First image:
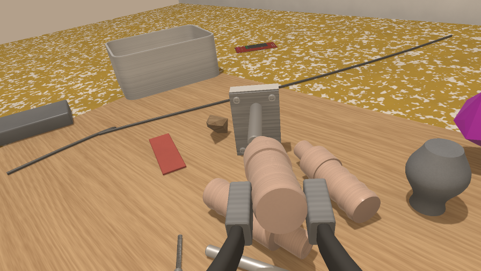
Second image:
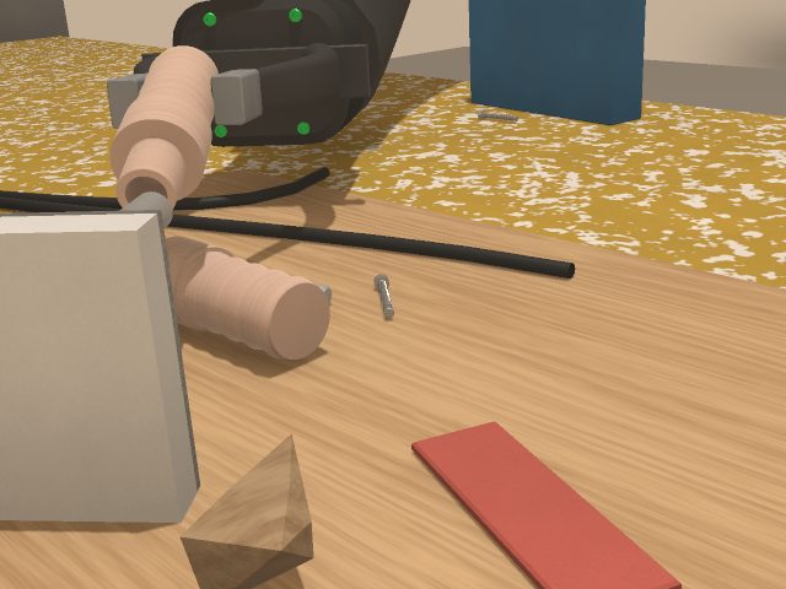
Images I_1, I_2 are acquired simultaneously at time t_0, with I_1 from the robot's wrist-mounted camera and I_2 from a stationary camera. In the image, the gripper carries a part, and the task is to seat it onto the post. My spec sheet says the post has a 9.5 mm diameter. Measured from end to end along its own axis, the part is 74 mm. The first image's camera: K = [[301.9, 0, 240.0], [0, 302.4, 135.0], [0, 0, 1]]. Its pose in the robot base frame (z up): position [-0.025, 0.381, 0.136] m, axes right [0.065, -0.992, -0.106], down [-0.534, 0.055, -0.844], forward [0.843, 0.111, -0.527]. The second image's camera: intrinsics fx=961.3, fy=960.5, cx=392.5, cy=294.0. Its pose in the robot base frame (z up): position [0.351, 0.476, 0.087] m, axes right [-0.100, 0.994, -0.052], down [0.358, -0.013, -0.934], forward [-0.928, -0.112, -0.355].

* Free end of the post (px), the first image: (254, 142)
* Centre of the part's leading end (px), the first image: (261, 147)
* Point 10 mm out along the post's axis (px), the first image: (254, 151)
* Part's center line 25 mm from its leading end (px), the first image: (266, 162)
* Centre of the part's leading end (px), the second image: (146, 195)
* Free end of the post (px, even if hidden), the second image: (154, 210)
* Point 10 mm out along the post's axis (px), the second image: (167, 199)
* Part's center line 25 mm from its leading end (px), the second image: (161, 149)
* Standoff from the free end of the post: 8.4 mm
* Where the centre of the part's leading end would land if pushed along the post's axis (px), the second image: (134, 204)
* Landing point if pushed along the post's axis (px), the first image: (261, 139)

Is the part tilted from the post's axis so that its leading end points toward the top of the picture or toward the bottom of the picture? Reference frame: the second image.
Down

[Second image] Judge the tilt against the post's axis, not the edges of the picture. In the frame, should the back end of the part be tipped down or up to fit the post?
down

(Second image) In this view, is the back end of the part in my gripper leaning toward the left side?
Yes

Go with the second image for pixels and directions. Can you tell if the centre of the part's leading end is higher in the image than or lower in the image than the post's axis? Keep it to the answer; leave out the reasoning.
Higher

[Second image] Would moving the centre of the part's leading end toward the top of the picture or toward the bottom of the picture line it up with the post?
Down

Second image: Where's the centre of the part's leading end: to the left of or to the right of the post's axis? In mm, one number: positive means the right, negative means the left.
-4.7

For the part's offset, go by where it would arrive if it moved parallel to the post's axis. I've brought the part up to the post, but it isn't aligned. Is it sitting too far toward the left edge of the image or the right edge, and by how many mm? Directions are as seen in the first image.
The right edge, 4.5 mm

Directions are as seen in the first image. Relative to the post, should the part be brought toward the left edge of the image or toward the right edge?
It should be brought toward the left edge.

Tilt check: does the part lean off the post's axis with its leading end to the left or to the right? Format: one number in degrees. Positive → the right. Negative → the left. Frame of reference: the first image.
-6

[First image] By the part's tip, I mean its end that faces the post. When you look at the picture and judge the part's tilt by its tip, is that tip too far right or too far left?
The tip is too far left.
